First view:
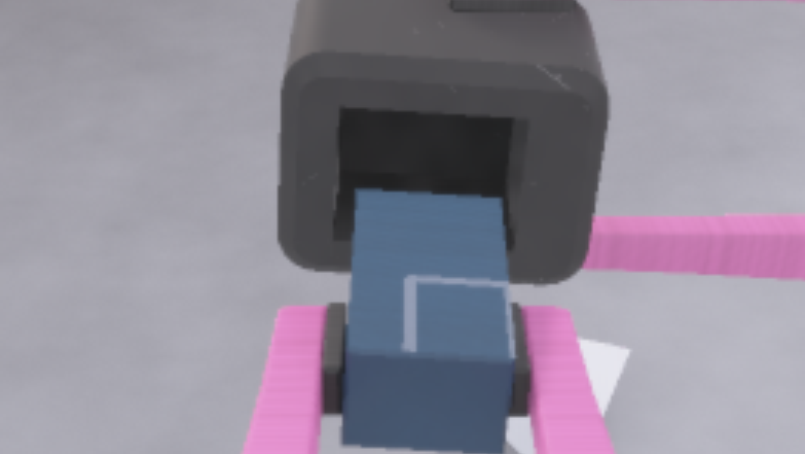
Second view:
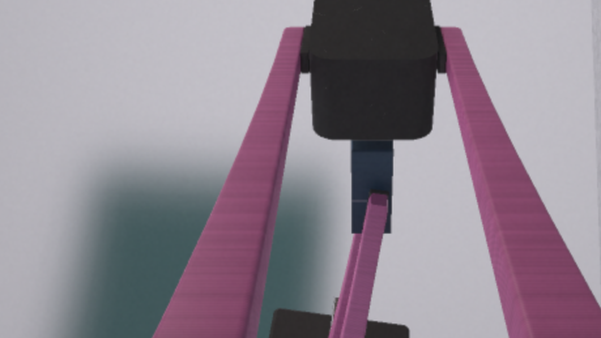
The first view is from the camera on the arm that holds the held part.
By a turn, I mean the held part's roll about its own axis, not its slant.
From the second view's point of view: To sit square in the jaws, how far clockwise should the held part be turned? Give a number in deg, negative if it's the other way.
4
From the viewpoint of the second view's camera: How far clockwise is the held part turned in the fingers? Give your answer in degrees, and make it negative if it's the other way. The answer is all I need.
-4
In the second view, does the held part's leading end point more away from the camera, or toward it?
Toward
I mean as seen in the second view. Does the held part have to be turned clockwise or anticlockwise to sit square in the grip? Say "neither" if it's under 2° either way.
Clockwise
